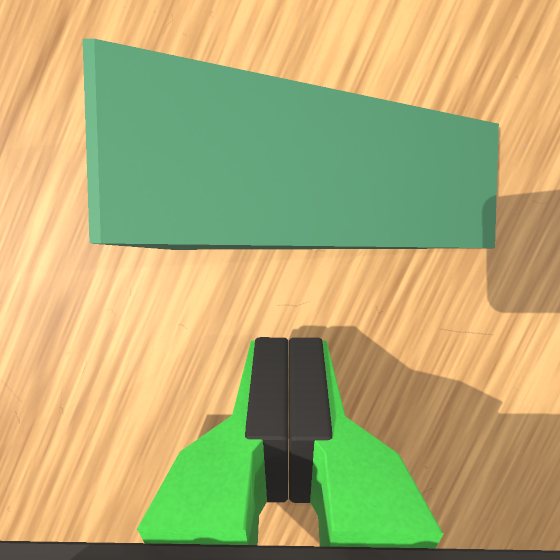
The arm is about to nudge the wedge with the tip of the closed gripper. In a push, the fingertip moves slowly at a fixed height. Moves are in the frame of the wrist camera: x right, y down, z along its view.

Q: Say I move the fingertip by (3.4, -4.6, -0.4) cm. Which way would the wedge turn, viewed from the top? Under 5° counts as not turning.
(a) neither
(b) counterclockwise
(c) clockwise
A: b

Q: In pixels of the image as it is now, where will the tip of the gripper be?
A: (419, 197)

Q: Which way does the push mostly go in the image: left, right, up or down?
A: up

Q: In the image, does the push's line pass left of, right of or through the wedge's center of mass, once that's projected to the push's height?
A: Right of it

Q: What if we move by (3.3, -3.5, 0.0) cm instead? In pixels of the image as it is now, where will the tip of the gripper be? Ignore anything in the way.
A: (411, 241)

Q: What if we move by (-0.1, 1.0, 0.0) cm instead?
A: (284, 408)

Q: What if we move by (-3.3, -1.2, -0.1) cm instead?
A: (165, 326)
